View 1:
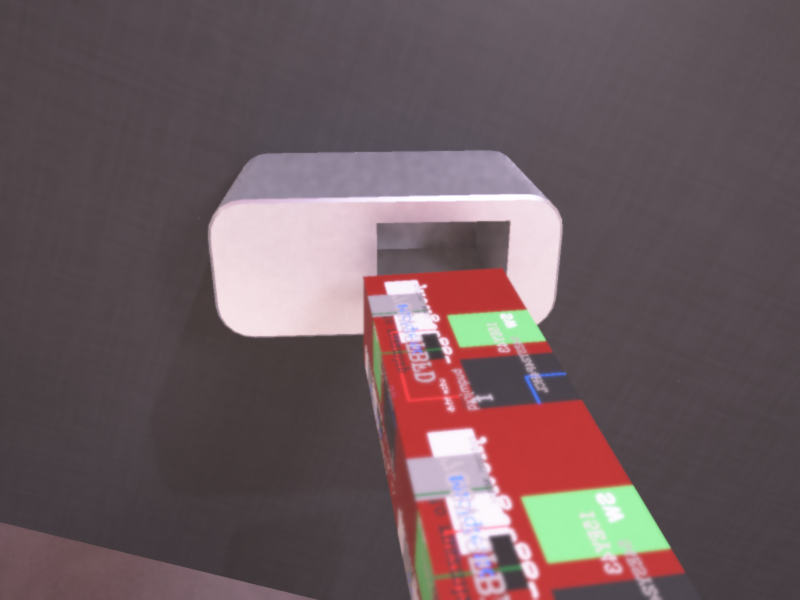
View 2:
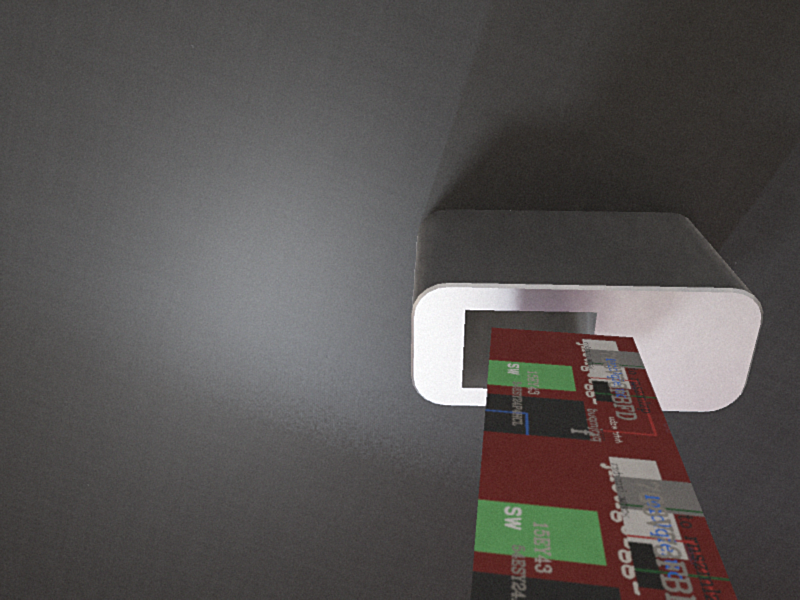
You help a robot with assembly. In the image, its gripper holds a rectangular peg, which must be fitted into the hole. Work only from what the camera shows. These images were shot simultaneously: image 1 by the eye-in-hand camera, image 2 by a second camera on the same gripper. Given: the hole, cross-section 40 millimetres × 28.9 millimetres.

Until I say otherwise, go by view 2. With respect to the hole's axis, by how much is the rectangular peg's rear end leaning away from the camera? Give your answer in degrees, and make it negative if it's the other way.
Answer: -9
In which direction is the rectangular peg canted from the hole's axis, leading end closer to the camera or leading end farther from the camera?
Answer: Farther
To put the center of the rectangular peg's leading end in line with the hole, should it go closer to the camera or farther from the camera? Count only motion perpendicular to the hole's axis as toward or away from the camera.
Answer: Farther
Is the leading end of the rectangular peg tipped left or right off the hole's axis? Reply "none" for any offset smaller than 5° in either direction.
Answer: none
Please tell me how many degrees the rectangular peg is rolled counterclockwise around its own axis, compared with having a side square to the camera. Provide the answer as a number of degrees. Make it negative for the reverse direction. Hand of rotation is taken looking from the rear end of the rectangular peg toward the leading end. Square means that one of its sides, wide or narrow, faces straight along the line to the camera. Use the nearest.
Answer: -11
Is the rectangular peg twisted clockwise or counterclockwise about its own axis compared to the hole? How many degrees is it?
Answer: 0°
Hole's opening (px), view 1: (442, 267)
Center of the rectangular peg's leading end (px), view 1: (431, 314)
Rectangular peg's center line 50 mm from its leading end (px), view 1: (476, 436)
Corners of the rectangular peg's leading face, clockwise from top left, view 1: (363, 276), (502, 268), (493, 349), (363, 359)
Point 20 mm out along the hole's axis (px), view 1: (451, 292)
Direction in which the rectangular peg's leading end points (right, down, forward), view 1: [-0.15, -0.51, 0.85]
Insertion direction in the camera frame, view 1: [-0.05, -0.40, 0.92]
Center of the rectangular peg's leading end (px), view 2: (557, 376)
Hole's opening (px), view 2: (527, 351)
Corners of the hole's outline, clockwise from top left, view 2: (464, 309), (597, 312), (586, 391), (461, 388)
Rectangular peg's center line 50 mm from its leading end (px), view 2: (569, 477)
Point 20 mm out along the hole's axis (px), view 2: (534, 387)
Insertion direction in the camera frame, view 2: [0.05, -0.46, 0.89]
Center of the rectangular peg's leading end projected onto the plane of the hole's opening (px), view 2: (546, 336)
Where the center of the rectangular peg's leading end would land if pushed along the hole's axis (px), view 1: (424, 284)
